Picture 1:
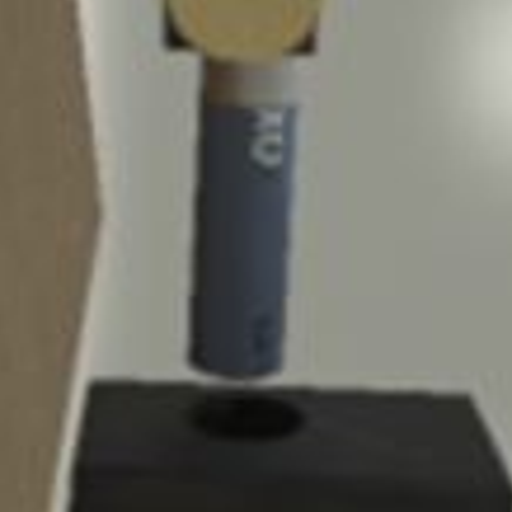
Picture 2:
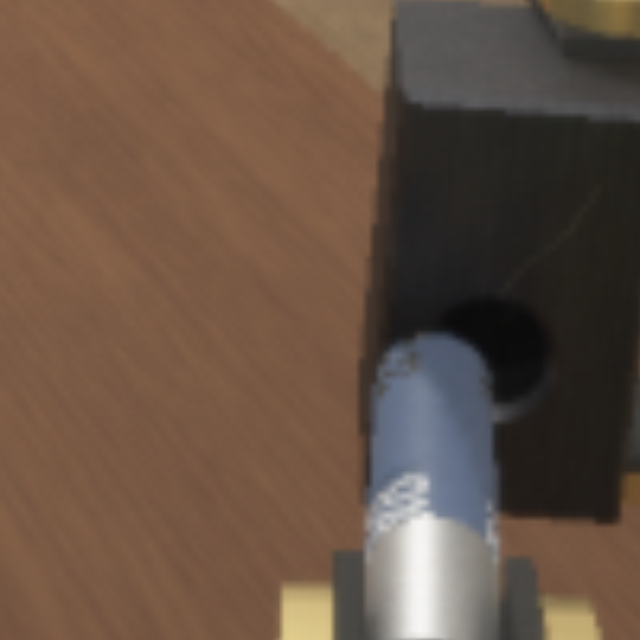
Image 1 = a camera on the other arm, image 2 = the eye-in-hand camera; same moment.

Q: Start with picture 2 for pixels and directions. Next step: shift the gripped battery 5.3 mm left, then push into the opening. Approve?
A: Not yet. That move goes the wrong way. Swing the gripped battery's tail end 3 degrees right, pivoting on its tip. Move the gripped battery 5.3 mm right. Then slide it straight in.
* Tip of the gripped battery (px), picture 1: (234, 367)
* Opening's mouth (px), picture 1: (244, 416)
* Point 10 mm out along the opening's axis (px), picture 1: (249, 324)
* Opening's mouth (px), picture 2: (489, 359)
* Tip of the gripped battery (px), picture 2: (433, 384)
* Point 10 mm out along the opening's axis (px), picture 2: (497, 417)
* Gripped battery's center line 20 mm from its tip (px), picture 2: (432, 509)
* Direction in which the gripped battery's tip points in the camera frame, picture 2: [0.06, -0.28, 0.96]
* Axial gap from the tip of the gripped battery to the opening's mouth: 3.4 mm
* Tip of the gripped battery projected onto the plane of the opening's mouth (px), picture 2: (431, 365)
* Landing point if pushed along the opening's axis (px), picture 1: (233, 397)
